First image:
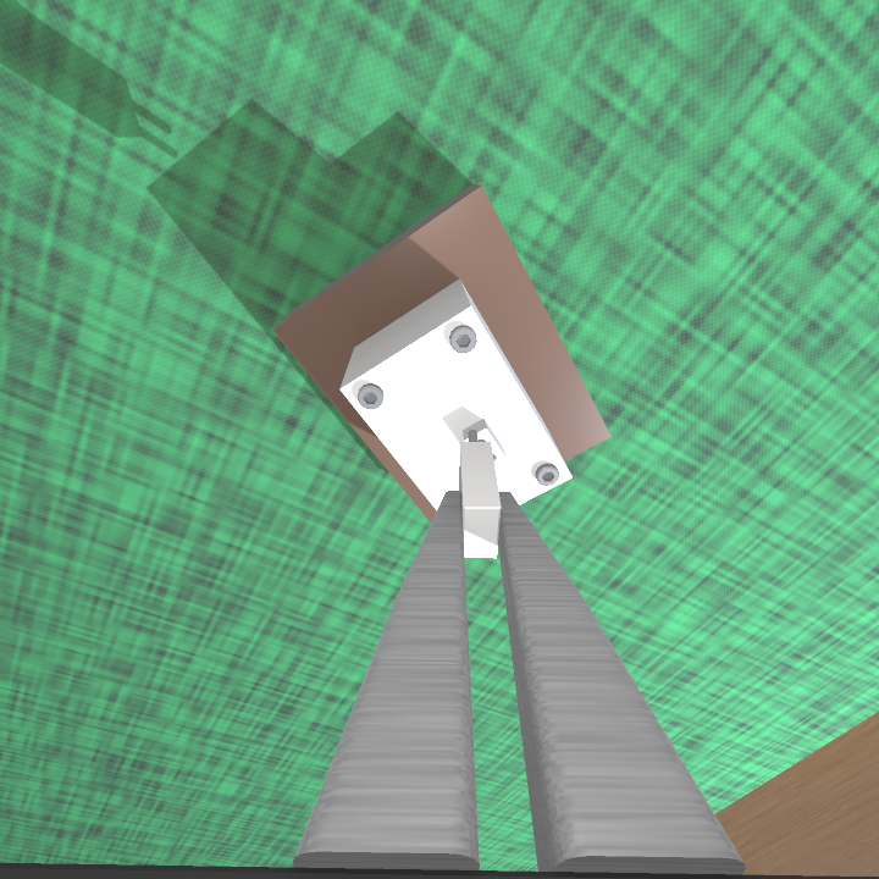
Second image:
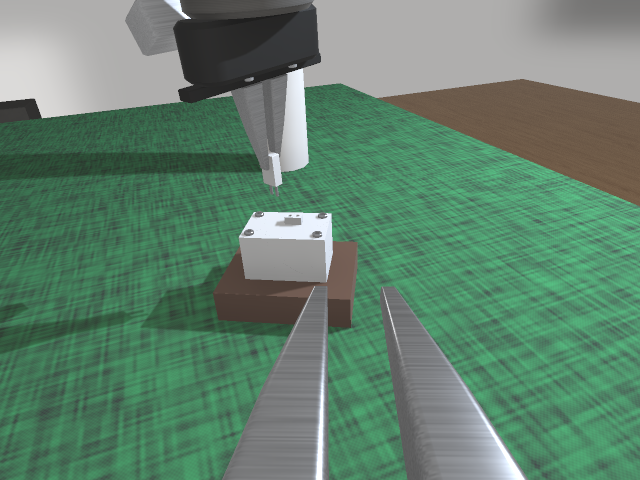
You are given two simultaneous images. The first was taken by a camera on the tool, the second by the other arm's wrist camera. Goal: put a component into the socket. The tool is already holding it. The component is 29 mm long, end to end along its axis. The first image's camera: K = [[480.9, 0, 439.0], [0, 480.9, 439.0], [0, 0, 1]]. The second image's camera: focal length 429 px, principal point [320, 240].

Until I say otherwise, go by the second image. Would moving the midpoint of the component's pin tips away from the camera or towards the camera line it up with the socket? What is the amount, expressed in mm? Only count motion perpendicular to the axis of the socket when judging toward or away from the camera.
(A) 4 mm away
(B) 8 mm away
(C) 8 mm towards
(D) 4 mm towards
D
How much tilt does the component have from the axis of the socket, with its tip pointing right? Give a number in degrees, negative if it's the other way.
+1
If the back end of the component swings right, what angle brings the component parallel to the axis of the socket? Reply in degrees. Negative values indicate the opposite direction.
+1
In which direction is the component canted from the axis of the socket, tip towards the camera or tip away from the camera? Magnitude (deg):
away, 3 degrees
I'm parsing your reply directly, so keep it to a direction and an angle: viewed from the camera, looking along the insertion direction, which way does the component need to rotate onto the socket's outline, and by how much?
counterclockwise 32°
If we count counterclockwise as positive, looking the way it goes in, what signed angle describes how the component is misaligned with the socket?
-32°
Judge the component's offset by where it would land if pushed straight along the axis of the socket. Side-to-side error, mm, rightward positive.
-11 mm
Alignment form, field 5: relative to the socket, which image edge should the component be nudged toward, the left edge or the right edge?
Right edge
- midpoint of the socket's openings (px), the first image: [486, 451]
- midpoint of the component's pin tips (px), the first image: [472, 443]
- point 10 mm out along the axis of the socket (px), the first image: [491, 472]
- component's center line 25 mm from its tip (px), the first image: [479, 517]
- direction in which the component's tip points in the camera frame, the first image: [0.01, -0.50, 0.86]
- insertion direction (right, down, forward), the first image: [-0.04, -0.48, 0.87]
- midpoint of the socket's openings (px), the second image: [293, 215]
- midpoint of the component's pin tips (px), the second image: [274, 194]
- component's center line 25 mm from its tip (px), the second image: [269, 159]
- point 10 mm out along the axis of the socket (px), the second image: [292, 202]
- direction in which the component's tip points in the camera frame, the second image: [0.06, 0.83, 0.55]
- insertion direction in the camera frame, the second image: [0.05, 0.86, 0.50]
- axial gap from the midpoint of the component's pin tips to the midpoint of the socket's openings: 15 mm
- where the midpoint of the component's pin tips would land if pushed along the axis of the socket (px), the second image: [276, 214]
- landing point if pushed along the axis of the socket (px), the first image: [466, 414]
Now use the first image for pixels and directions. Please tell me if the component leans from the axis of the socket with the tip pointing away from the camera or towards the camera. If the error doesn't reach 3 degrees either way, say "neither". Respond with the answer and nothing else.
neither
